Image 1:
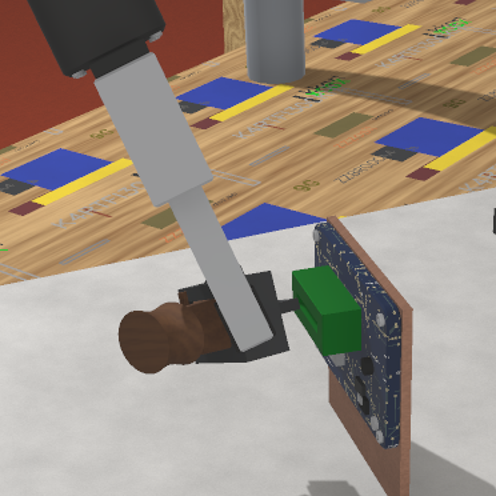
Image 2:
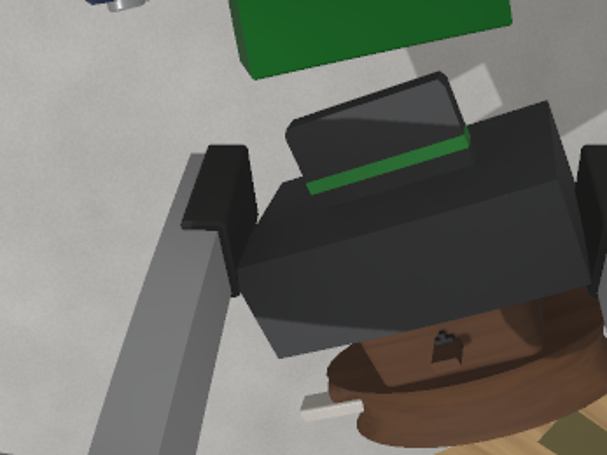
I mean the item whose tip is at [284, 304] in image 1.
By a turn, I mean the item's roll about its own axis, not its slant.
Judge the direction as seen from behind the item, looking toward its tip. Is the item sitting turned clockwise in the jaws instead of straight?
no
